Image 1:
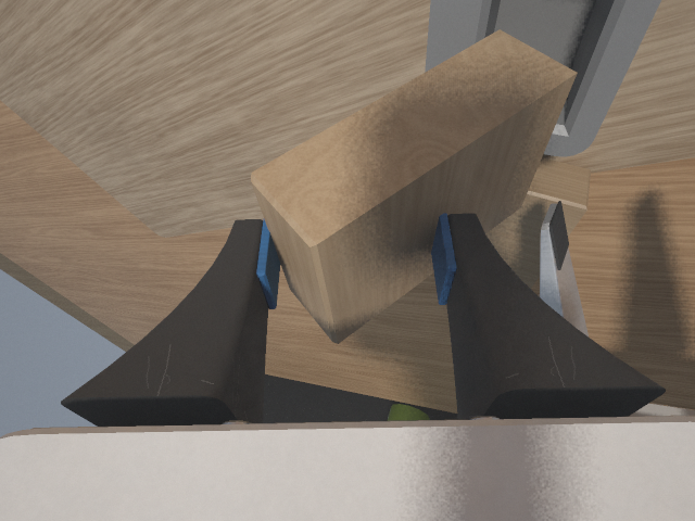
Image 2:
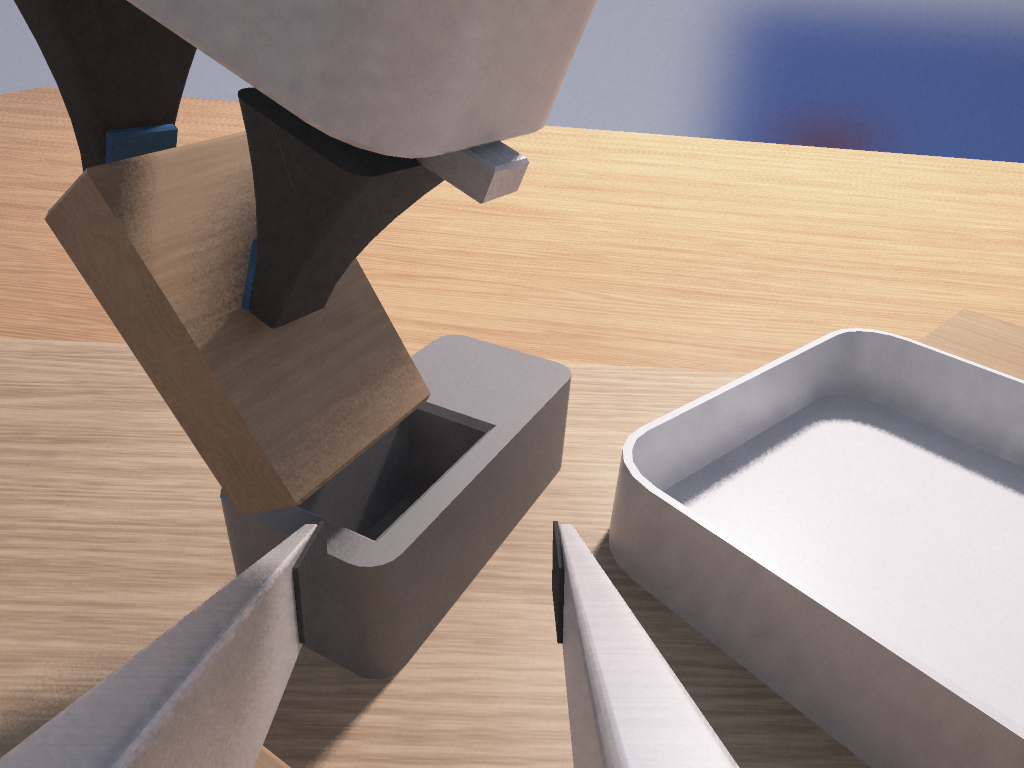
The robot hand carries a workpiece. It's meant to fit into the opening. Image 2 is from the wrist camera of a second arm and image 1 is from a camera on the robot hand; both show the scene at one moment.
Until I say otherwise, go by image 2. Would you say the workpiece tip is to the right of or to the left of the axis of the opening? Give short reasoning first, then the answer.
Tip at [343, 453], opening at [393, 457]
Gap along the axis ≈ 12.1 mm
Pushed straight in, it lands at [347, 495]
Its miss has a component of 48.3 px to the left
Scale that way ≈ 4.16 px/mm
Offset = 48.3 / 4.16 = 11.6 mm
Answer: left
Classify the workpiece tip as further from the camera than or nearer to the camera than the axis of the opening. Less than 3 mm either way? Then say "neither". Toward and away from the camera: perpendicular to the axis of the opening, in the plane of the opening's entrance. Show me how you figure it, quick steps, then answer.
Image 2: tip at [343, 453], opening at [393, 457]
Image 1: tip at [514, 127], opening at [539, 38]
Let g be the gap along the axis, d the offset away from image 2's camera, and s the offset to the right in image 2
s ≈ -11.6 mm
In image 2 it looks 1.5 mm out along the axis: 0.81 g + 0.59 d + 0.02 s = 1.5
In image 1 it looks 21.3 mm out along the axis: 0.48 g - 0.7 d - 0.53 s = 21.3
Solving: g = 11.9 mm, d = -13.5 mm
Answer: nearer
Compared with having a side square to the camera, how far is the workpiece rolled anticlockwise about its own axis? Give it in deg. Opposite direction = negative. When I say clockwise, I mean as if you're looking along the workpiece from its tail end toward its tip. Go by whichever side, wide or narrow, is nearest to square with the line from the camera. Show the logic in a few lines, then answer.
Across its tip, its midline runs from [272, 509] to [401, 407]
Square to the camera, that would run from [255, 505] to [425, 405]
So it's rolled about 35° anticlockwise
Answer: +35
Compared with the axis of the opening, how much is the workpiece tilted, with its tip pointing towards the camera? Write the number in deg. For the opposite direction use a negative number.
+21
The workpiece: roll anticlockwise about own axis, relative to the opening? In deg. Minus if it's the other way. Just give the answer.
-2
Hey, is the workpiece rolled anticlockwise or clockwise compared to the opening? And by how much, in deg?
2° clockwise
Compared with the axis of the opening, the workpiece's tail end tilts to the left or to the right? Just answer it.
left
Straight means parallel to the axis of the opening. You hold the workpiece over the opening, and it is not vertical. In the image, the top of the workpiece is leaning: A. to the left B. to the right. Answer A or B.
A
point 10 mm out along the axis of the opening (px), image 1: [534, 60]
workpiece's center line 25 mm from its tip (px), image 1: [445, 173]
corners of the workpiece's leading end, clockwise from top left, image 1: [504, 33], [575, 72], [521, 201], [472, 164]
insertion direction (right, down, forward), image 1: [0.34, -0.79, 0.51]
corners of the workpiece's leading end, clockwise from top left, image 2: [247, 514], [376, 415], [427, 399], [299, 504]
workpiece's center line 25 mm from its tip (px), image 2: [285, 357]
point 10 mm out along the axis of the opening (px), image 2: [391, 424]
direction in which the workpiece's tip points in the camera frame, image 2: [0.44, 0.86, 0.24]
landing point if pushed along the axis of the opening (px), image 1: [520, 100]
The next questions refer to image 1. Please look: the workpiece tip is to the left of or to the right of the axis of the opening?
left
